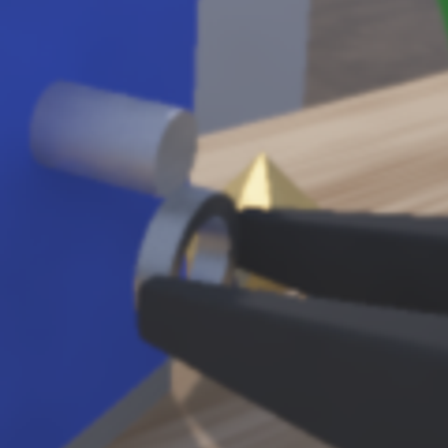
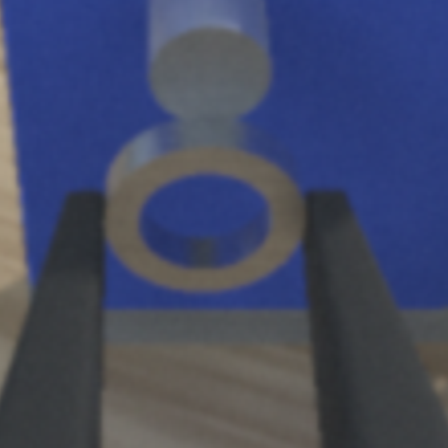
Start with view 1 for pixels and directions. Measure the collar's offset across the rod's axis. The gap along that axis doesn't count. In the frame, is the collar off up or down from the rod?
down

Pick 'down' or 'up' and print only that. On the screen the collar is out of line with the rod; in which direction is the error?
down

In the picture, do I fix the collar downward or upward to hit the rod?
Fix it upward in the picture.

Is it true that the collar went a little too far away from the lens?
Yes

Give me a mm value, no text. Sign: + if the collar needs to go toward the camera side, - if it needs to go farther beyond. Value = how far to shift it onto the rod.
8.0

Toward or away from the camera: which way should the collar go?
Toward the camera
